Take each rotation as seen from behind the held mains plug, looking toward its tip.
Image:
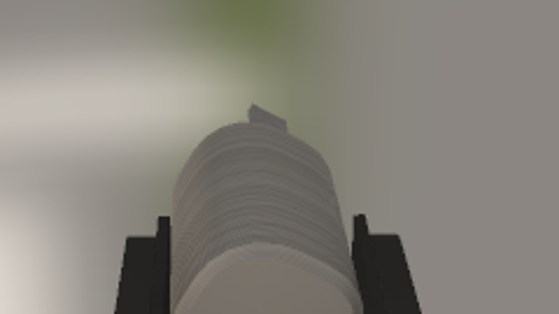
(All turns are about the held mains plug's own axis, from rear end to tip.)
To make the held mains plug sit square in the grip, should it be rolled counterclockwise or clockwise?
Counterclockwise
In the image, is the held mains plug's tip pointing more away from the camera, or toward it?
Away
